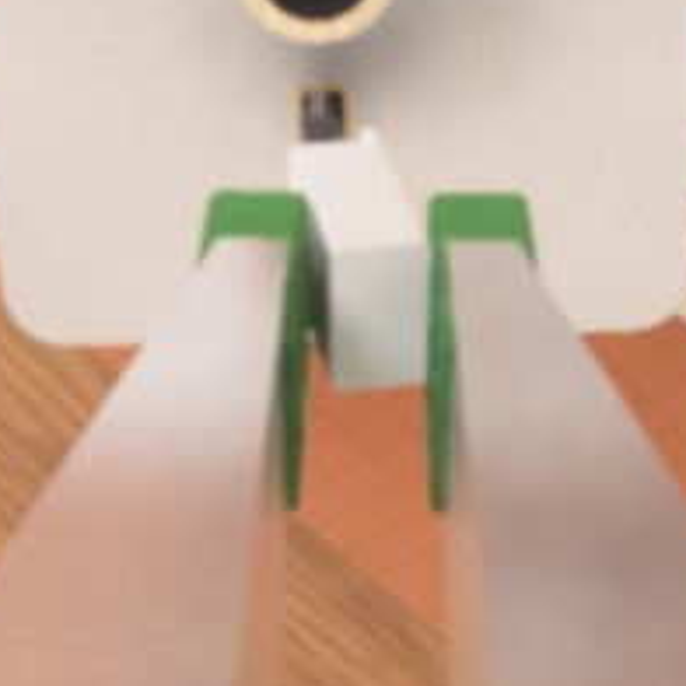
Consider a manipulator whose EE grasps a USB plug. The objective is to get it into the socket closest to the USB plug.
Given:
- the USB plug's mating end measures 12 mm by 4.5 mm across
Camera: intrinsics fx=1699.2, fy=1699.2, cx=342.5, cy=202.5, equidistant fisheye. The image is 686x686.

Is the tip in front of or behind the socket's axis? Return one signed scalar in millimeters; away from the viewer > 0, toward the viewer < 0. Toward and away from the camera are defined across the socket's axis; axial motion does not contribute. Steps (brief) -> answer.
Tip at (317, 163), socket at (324, 138)
Gap along the axis ≈ 7.6 mm
Pushed straight in, it lands at (319, 134)
Its miss has a component of 3.5 px toward the viewer
Scale that way ≈ 7.45 px/mm
Offset = 3.5 / 7.45 = 0.5 mm
Answer: -0.5

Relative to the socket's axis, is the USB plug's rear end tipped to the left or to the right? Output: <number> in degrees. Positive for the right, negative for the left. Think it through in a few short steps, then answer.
Tip at (317, 163)
30 mm back along its center line: (367, 284)
If it were straight, that would be at (308, 300)
The difference has a component of 57.0 px to the right
At about 9.94 px/mm, that's 57.0 / 9.94 = 5.7 mm
Its rear end leans asin(5.7 / 30) = 11° that way, so its tip points to the left
Answer: 11

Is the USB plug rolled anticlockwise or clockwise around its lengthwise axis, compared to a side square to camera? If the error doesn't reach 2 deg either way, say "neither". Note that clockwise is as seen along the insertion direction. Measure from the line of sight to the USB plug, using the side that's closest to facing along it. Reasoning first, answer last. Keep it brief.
Across its tip, its midline runs from (298, 164) to (336, 161)
Square to the camera, that would run from (299, 170) to (335, 156)
So it's rolled about 20° clockwise
Answer: Clockwise

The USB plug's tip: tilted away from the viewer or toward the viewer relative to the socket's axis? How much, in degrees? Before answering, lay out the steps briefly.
Tip at (317, 163)
30 mm back along its center line: (367, 284)
If it were straight, that would be at (308, 300)
The difference has a component of 16.3 px toward the viewer
At about 8.46 px/mm, that's 16.3 / 8.46 = 1.9 mm
Its rear end leans asin(1.9 / 30) = 4° that way, so its tip points away from the viewer
Answer: 4 deg away
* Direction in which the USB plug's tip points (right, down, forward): [-0.18, -0.43, 0.89]
